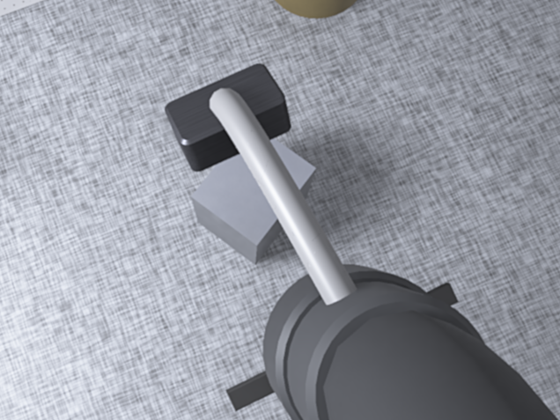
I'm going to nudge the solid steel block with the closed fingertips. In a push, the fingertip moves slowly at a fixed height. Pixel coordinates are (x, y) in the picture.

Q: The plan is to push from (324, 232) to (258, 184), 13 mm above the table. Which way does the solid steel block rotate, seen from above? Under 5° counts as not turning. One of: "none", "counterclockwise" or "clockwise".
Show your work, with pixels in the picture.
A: In the picture, it goes mostly left.
The center of mass is at (253, 197). Projected to the push's height, it's at (252, 206).
The push's line passes above the center of mass.
Pushing left, above the center of mass, turns it counterclockwise.
Answer: counterclockwise
